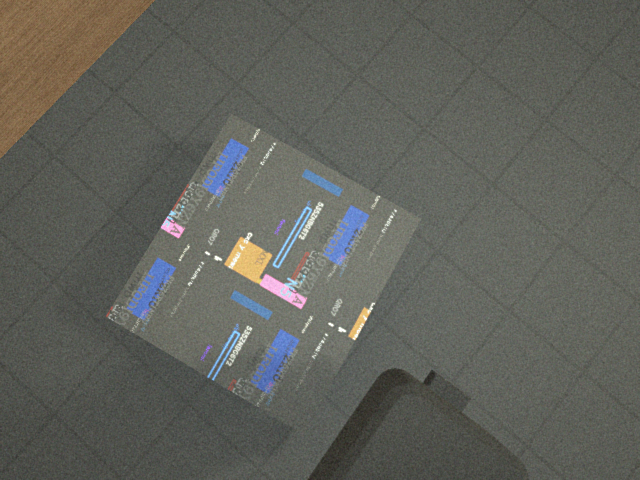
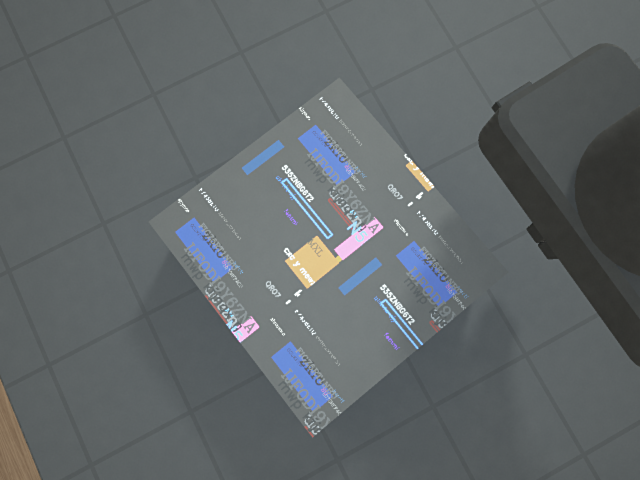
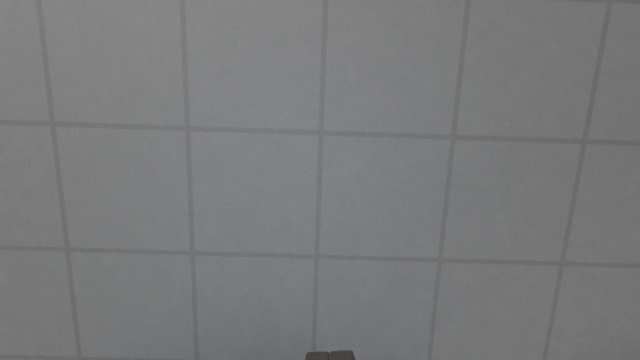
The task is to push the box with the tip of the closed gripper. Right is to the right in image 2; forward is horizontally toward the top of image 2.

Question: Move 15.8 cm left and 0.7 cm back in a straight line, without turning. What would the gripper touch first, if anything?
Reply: The box
